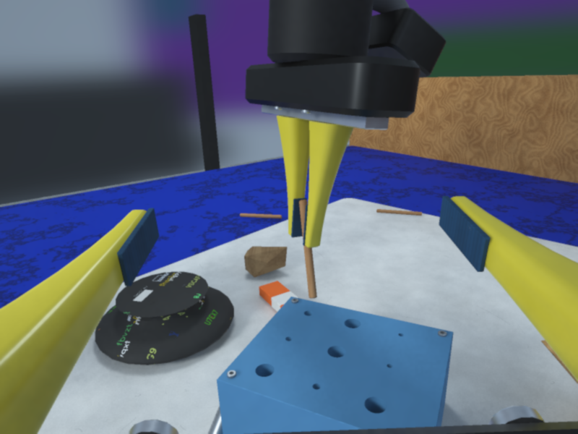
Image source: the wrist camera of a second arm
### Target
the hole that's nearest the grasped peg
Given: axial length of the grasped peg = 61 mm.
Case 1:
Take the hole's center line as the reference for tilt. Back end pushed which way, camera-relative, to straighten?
Toward the camera.
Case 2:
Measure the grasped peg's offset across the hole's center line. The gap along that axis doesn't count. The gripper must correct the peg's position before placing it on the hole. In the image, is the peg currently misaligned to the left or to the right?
To the right
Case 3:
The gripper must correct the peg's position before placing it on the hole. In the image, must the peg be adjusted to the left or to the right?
To the left
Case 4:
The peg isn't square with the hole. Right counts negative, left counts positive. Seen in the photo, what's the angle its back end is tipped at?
4.8°
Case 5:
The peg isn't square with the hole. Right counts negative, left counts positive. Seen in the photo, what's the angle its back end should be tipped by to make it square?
-4.8°
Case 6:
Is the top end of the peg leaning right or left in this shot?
Left.
